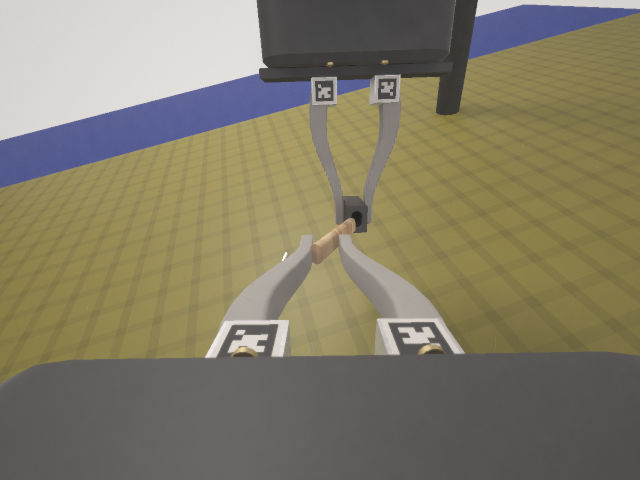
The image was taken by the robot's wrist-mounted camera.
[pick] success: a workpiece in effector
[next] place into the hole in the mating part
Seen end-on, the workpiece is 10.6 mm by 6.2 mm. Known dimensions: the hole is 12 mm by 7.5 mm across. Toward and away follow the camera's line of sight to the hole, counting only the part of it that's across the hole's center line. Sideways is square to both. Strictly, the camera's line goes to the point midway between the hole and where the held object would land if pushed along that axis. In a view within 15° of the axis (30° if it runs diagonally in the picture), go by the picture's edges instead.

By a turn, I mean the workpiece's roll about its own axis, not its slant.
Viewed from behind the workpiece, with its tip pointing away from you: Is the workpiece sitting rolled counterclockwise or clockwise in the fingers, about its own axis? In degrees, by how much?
Counterclockwise, 5°
